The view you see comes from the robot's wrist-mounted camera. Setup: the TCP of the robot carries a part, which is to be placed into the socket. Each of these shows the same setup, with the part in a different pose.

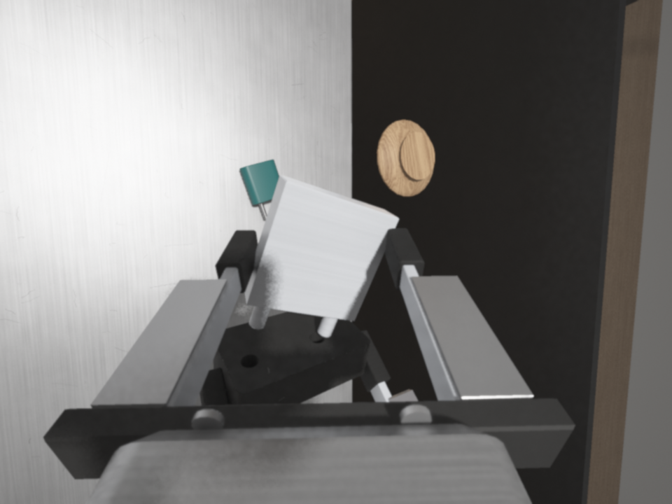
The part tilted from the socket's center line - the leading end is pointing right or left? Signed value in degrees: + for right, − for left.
-14
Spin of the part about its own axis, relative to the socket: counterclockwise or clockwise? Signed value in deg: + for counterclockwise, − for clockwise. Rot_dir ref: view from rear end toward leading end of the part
-16
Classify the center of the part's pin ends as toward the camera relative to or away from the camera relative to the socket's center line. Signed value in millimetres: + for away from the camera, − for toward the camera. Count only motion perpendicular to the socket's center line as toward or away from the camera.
+6.1
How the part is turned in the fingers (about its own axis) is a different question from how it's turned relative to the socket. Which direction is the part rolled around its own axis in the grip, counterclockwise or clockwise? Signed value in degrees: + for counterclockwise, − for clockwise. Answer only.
+19
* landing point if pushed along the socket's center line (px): (290, 339)
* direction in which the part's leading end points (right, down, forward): [-0.35, 0.90, 0.27]

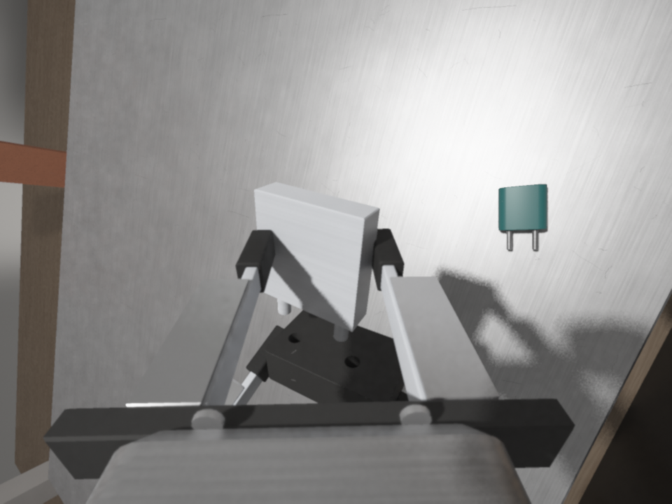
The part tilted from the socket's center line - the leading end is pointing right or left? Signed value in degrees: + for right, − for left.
-3
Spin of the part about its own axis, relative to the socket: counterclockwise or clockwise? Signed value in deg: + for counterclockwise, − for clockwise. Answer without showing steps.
-2
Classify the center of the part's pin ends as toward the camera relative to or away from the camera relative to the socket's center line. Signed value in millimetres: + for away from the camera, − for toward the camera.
+3.9
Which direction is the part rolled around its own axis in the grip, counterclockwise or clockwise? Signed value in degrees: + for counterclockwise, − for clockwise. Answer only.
-32
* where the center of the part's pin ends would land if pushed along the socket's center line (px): (312, 343)
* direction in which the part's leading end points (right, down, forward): [-0.05, 0.87, 0.49]

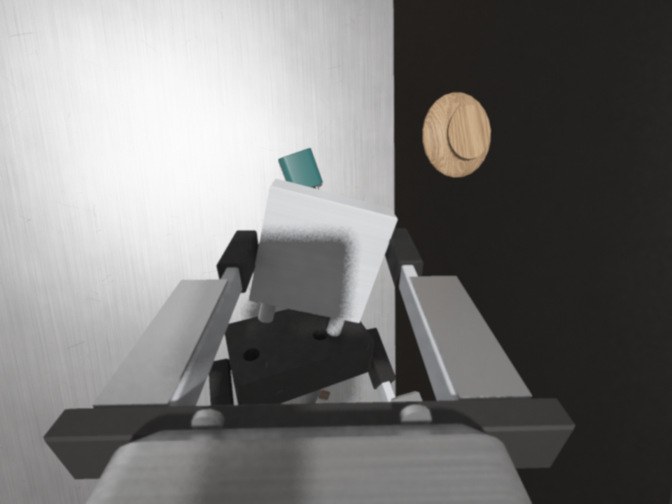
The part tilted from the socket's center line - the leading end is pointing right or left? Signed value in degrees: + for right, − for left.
-14
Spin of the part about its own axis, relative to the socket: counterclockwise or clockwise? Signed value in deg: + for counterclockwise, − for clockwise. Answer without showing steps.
-22
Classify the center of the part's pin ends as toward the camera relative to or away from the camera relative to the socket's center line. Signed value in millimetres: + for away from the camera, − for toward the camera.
+5.6
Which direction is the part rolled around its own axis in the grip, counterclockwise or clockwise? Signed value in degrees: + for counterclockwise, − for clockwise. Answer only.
+1
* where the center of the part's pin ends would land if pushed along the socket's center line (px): (300, 333)
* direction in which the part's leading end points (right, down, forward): [-0.26, 0.88, 0.40]

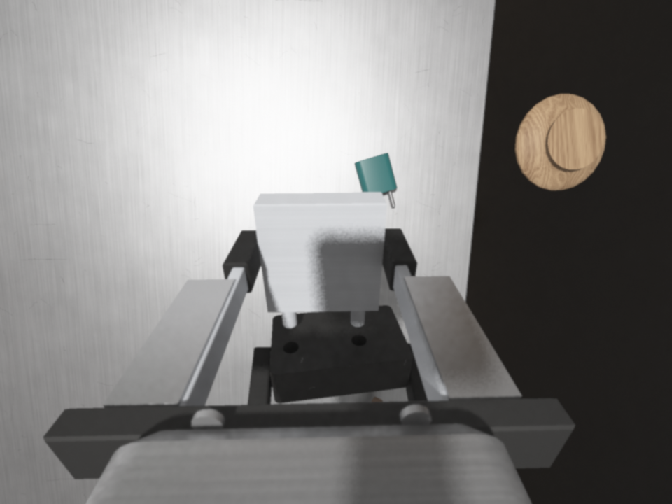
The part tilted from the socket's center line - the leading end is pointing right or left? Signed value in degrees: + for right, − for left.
0
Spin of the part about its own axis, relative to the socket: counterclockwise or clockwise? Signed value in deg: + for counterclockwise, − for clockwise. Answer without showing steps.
-7
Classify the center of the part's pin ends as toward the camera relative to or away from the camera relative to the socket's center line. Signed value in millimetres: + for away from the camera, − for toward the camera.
+6.6
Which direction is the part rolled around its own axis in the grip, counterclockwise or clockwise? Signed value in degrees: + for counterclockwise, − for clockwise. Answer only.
0
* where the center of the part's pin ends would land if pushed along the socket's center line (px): (324, 333)
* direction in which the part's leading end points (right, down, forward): [0.00, 0.87, 0.49]

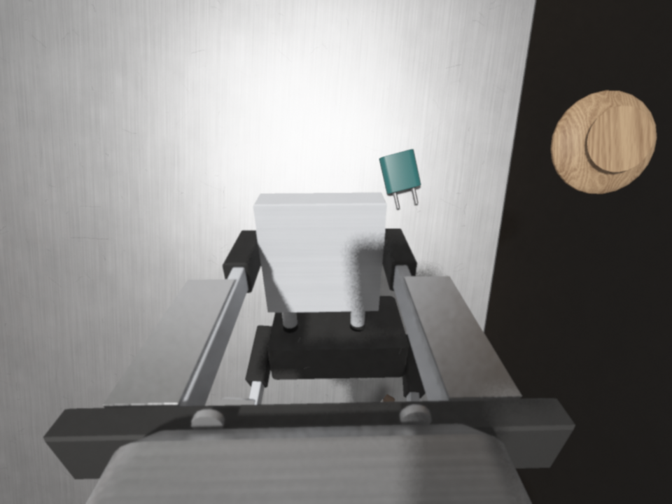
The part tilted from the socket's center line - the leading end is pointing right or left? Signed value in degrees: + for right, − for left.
0
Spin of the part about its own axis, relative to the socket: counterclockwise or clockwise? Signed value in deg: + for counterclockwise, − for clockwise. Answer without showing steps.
0
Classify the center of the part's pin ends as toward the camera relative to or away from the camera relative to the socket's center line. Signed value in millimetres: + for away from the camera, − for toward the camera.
0.0
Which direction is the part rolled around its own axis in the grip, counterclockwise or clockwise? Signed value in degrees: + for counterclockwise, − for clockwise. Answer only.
0
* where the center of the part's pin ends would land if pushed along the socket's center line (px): (324, 327)
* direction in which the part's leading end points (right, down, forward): [0.00, 0.87, 0.49]

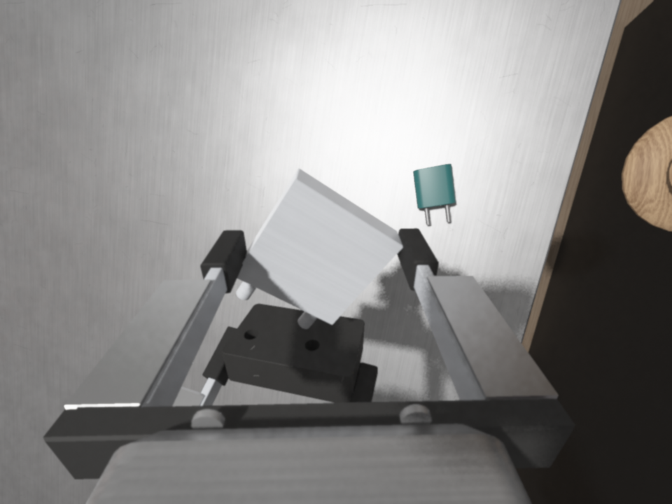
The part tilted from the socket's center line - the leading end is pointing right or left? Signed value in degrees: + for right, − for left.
-33
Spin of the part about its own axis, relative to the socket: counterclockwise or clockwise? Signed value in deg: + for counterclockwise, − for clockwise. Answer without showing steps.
+14
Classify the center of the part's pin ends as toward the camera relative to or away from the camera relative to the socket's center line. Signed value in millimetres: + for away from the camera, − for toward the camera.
+1.6
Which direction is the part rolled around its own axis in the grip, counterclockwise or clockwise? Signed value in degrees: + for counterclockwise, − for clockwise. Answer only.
-1
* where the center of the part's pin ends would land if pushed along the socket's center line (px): (277, 337)
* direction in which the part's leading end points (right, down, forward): [-0.56, 0.71, 0.43]

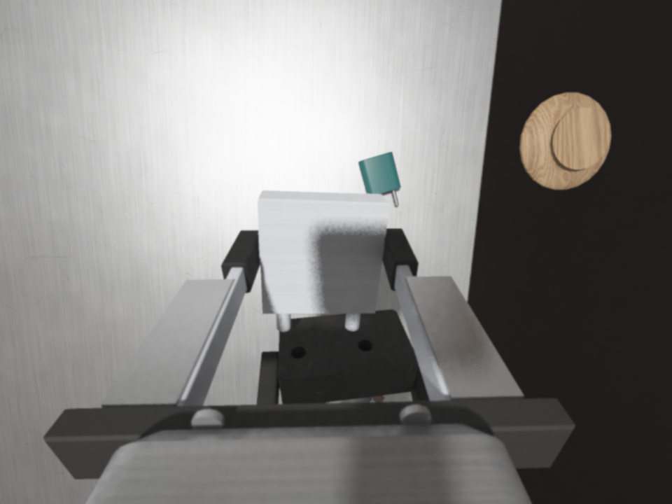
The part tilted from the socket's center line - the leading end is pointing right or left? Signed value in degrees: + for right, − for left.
-4
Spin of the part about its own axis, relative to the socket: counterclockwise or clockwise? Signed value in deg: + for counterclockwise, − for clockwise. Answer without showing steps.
-3
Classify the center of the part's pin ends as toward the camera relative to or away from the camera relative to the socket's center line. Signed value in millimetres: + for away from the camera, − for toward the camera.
+3.7
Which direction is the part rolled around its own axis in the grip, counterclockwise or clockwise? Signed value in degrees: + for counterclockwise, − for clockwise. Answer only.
+4
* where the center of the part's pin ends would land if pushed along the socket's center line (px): (318, 343)
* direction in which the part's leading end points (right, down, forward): [-0.06, 0.90, 0.42]

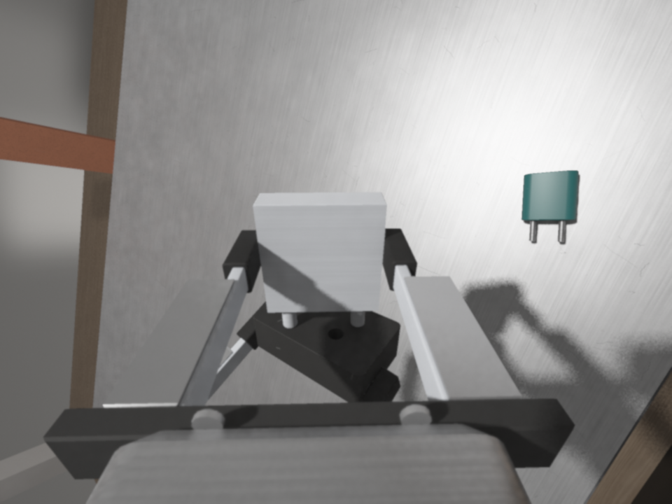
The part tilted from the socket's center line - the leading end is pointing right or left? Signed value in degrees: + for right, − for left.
0
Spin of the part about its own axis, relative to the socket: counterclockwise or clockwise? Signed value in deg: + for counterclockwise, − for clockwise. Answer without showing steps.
+36
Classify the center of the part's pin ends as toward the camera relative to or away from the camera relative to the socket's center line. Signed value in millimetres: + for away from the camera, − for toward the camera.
-3.0
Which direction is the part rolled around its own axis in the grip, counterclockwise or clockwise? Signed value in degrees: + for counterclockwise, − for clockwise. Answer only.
0
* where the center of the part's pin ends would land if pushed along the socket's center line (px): (324, 323)
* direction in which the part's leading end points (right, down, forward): [0.00, 0.87, 0.49]
